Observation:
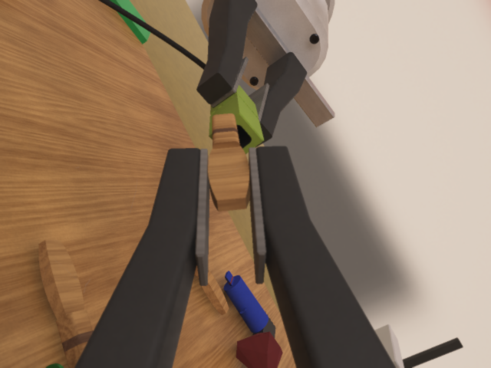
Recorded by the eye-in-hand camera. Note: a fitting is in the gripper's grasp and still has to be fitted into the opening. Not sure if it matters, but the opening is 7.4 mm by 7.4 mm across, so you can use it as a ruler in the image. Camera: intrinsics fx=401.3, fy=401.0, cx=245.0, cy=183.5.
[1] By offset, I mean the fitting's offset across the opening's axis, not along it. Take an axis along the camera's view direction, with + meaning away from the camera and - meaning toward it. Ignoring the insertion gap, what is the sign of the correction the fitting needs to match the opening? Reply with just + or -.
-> +
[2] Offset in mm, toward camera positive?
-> 5.0 mm
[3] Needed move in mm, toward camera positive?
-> -5.0 mm
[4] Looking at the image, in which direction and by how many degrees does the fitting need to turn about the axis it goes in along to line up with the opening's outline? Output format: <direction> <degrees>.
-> counterclockwise 35
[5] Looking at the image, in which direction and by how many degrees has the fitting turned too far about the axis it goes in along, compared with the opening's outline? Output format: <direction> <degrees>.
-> clockwise 35
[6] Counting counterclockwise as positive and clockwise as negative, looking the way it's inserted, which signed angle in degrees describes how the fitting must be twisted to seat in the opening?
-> 35°
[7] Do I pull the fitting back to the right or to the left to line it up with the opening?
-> right
